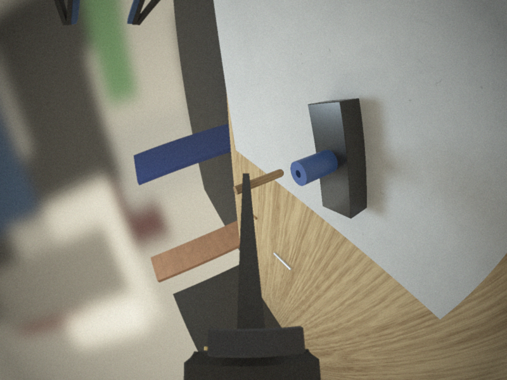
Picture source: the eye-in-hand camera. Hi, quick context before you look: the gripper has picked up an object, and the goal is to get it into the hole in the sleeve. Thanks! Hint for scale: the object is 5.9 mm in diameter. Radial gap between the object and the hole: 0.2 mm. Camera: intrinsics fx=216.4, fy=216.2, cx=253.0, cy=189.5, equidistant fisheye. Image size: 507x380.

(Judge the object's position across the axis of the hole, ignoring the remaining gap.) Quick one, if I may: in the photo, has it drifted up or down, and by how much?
Up, 5.4 mm
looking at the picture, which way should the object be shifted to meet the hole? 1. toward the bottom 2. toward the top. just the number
1
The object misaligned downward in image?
No
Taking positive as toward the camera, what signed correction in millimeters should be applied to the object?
-4.5 mm
